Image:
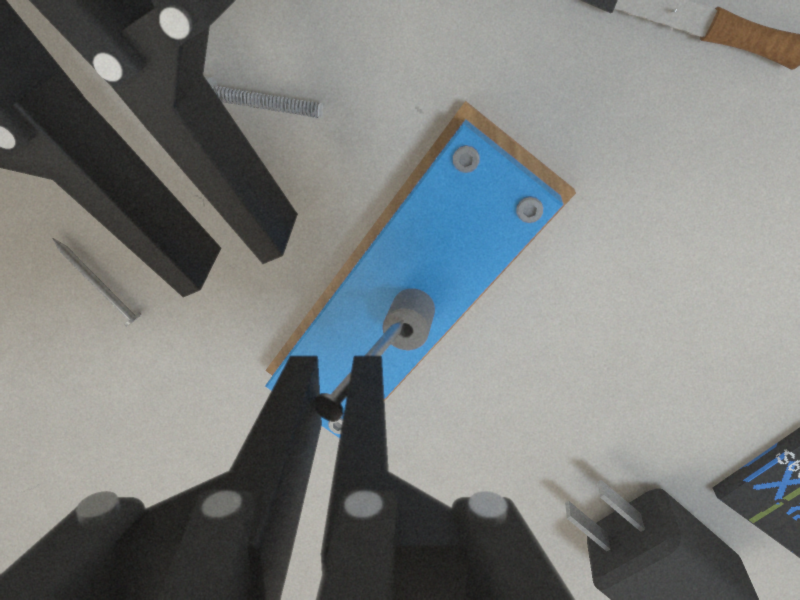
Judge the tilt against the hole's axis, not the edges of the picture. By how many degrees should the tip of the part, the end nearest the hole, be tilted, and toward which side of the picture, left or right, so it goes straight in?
13° to the left
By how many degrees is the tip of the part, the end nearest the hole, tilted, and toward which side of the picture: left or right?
13° to the right
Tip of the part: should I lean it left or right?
Left.
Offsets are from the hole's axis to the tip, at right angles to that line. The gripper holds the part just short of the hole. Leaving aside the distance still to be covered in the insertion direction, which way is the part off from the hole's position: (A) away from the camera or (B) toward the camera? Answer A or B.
B
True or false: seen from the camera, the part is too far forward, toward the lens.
True
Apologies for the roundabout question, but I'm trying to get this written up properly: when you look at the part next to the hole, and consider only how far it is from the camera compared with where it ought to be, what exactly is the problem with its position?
It's too close to the camera
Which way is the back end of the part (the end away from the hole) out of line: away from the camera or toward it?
Away from the camera
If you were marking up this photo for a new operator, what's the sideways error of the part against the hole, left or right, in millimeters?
Left, 1.4 mm
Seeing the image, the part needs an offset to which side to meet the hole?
The right
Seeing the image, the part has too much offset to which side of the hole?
The left
